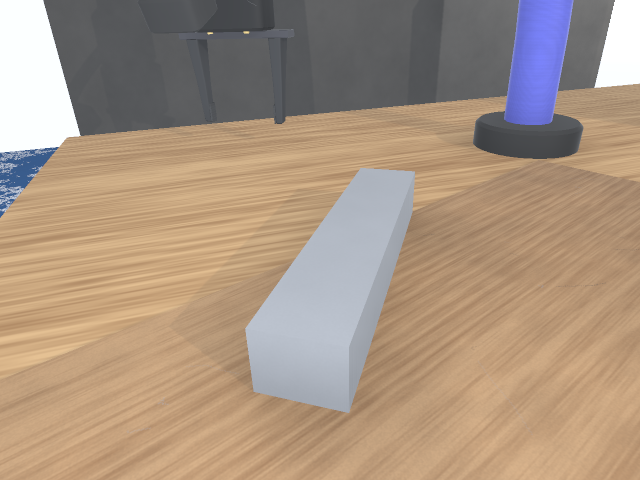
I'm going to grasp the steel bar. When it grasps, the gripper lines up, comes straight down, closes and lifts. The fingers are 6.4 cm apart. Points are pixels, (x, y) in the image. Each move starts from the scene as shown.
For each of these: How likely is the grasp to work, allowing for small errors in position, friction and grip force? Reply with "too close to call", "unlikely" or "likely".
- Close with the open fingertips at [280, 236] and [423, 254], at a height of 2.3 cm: too close to call
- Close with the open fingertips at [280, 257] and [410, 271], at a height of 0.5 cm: likely
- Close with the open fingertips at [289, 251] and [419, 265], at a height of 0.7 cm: likely
